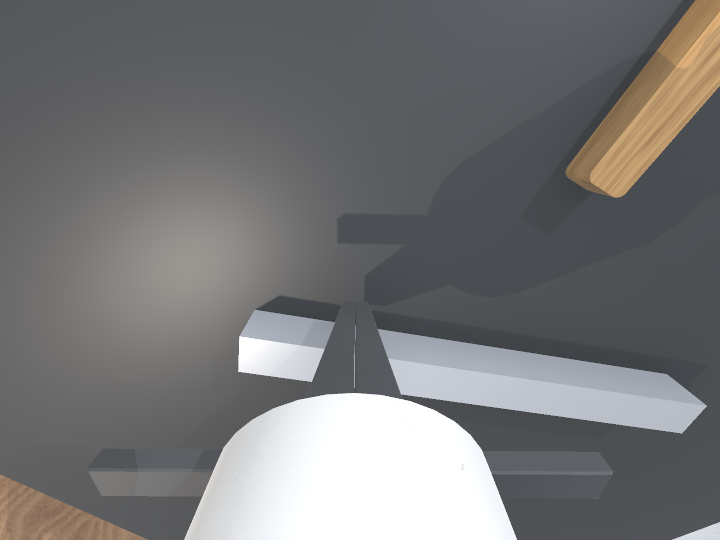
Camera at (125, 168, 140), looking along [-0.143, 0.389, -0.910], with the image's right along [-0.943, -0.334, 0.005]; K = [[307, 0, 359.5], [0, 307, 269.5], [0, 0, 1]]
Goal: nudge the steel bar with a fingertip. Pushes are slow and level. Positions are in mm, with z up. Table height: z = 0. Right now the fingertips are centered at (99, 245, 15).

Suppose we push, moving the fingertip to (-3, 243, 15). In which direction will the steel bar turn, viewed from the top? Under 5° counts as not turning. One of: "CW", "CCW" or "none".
none

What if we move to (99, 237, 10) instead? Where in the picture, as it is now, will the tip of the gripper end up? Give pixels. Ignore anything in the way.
(360, 298)

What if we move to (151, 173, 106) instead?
(74, 91)

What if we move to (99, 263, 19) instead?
(343, 350)

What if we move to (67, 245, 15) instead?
(416, 334)
